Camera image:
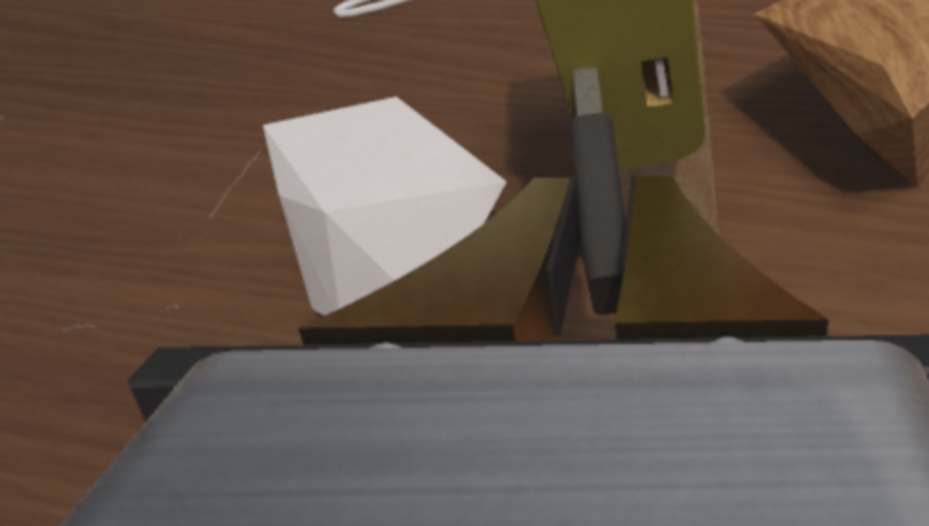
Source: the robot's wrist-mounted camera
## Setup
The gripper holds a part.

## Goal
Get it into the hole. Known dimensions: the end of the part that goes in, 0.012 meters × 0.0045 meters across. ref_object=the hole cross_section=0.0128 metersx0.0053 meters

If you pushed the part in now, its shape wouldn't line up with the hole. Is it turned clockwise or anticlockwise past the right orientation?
It's turned clockwise past it.
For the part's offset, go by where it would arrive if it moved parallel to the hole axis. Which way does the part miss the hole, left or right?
left
